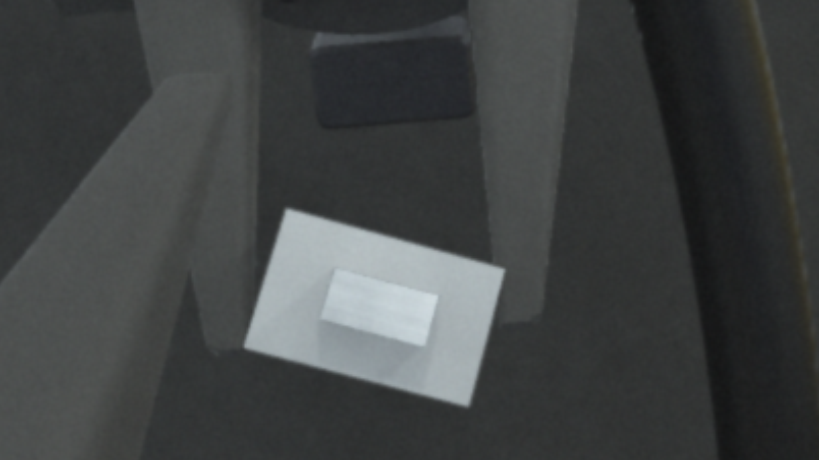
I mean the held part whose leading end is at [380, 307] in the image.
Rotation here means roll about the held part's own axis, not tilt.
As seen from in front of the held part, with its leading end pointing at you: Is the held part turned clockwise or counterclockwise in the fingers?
Clockwise

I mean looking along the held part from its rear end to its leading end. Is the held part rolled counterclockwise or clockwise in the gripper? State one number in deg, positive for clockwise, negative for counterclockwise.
-20.2

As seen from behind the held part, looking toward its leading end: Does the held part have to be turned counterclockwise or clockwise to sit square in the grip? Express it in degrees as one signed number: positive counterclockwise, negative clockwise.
-20.2

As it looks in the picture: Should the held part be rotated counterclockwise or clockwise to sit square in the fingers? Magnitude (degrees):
20.2° counterclockwise
